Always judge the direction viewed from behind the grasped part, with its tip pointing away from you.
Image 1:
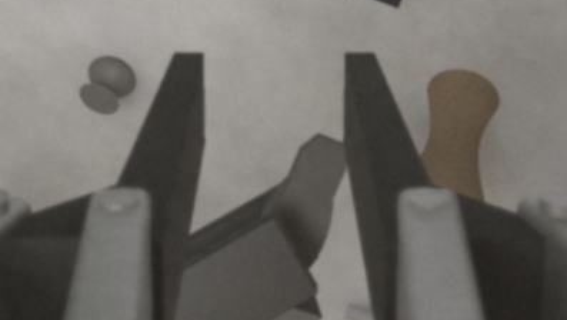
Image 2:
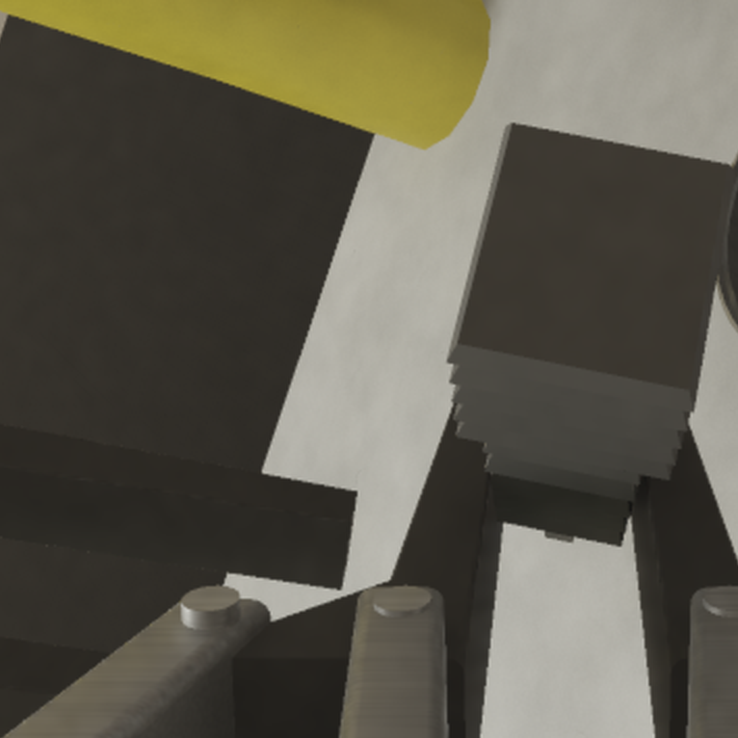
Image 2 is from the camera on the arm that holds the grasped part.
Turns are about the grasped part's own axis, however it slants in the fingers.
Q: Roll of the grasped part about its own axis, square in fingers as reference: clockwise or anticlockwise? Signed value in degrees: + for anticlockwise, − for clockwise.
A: -11.4
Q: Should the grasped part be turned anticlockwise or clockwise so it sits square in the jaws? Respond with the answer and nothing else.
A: Anticlockwise
